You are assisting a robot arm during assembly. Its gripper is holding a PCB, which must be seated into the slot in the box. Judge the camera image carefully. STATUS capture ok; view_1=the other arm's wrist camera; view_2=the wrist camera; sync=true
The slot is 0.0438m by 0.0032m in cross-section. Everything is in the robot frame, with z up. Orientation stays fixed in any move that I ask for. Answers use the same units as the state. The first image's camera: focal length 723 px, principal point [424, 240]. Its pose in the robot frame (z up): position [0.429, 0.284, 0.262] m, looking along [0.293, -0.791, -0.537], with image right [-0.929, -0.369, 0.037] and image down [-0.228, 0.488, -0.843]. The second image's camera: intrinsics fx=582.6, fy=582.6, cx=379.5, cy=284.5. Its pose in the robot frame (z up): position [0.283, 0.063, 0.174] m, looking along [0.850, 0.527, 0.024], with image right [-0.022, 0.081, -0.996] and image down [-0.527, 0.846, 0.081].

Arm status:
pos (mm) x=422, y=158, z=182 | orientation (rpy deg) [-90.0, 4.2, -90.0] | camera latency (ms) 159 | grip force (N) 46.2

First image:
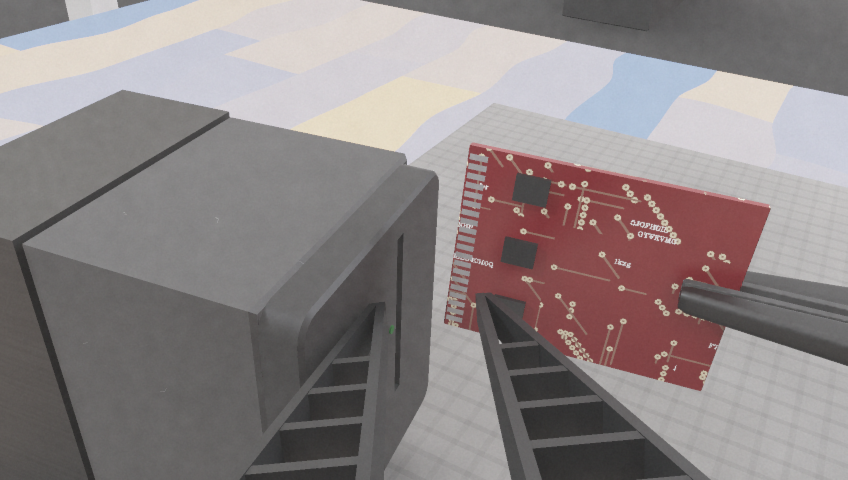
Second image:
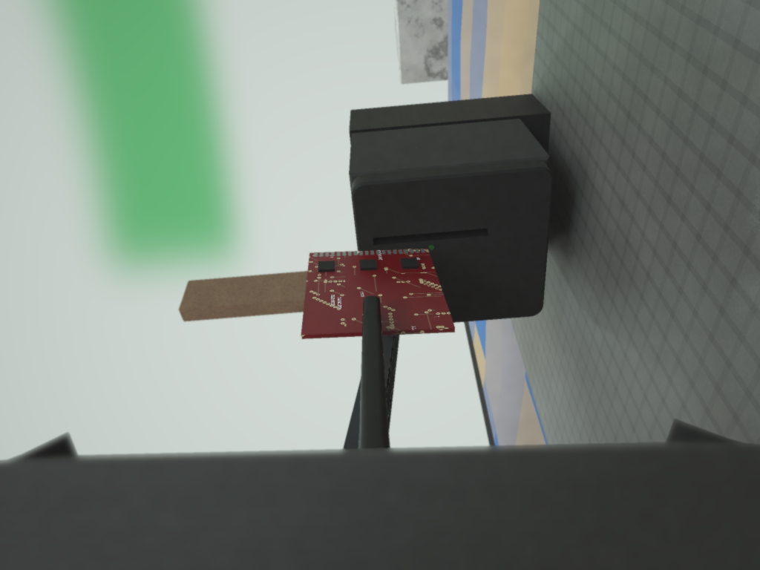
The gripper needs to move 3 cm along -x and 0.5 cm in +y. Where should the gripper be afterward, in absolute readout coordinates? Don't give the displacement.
x=392, y=163, z=182
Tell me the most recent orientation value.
[-90.0, 4.2, -90.0]
